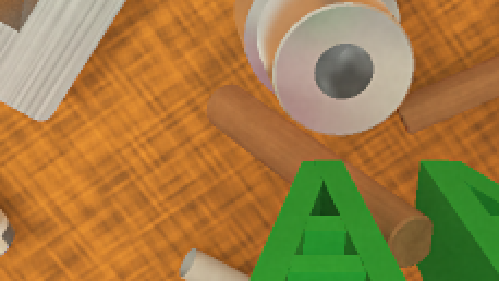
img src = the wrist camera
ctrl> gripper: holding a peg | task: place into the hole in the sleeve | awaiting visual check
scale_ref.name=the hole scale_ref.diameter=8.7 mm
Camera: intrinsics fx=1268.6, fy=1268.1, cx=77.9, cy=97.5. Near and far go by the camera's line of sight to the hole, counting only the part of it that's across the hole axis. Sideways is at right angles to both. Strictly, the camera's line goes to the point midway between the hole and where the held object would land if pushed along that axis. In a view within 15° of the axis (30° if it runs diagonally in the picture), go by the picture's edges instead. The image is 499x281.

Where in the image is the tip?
(226, 105)
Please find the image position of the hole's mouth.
(343, 71)
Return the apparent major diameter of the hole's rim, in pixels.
60
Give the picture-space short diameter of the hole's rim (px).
54
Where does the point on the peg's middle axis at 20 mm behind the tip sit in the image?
(301, 160)
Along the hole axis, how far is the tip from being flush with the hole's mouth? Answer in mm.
8.0 mm
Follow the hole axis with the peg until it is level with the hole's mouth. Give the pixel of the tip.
(220, 85)
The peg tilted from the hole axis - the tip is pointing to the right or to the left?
left
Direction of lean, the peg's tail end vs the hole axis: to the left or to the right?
right
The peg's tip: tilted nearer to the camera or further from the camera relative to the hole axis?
nearer
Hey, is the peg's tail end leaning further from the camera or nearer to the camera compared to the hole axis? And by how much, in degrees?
11° further
